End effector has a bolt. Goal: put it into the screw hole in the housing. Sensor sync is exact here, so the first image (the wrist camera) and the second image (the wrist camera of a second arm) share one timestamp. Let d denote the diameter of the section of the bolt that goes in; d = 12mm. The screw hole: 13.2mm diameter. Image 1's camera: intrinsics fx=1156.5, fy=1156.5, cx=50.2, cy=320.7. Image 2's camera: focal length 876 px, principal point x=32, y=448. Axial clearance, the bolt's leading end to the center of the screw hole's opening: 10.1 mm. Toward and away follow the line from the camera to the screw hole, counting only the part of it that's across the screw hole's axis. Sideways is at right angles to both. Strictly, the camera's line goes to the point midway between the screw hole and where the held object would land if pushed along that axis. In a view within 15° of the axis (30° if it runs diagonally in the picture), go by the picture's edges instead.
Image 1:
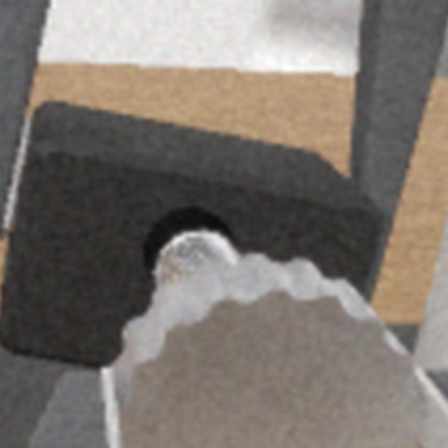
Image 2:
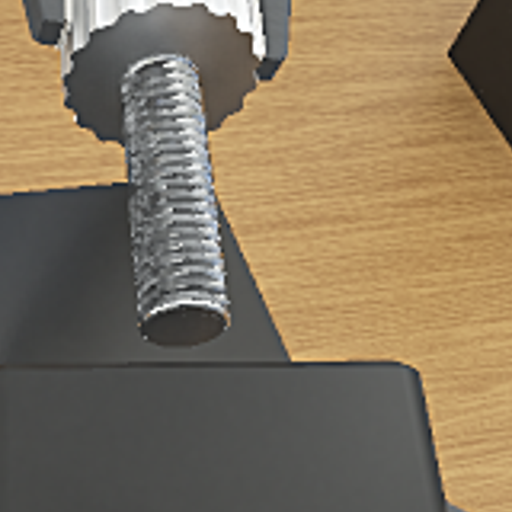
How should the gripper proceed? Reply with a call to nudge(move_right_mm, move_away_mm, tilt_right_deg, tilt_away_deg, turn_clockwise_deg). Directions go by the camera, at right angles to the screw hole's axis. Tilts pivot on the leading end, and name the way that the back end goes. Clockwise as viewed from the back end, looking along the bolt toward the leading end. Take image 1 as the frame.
nudge(-0.1, 0.1, 0, 0, 0)
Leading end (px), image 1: x=198, y=272
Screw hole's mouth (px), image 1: x=189, y=252
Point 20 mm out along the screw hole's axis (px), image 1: x=207, y=297
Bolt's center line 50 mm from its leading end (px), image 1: x=267, y=431
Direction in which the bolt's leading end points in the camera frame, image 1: [-0.01, -0.33, 0.94]
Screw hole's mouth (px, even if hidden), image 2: x=190, y=400
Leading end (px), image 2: x=184, y=328
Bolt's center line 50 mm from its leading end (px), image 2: x=155, y=32
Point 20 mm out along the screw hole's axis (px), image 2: x=177, y=263
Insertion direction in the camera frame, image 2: [0.02, 0.93, -0.36]
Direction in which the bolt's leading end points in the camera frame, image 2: [0.03, 0.93, -0.36]
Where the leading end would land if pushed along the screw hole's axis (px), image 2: x=191, y=399
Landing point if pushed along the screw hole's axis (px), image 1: x=189, y=251
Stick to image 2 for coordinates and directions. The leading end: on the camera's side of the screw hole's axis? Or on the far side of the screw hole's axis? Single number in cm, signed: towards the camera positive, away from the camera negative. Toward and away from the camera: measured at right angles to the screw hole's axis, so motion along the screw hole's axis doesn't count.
+0.01
